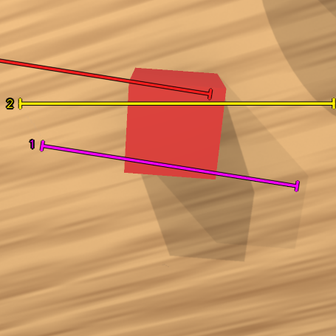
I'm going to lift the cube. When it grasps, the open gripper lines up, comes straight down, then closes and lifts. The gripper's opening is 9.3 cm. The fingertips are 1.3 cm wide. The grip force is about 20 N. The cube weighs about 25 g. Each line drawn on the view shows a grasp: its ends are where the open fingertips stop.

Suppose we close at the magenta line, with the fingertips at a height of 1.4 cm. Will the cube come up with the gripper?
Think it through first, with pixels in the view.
Open fingertips: [42, 145] and [297, 186]
Way in: clear.
The fingers overlap it by 1.6 cm from their tips.
Width at the pads: 2.9 cm
Once gripped, the pads press on it head-on.
Weight: about 25 g
Center of mass: [173, 120], 1.4 cm horizontally from the middle of where it's gripped
The pads can hold that.
Answer: Yes.
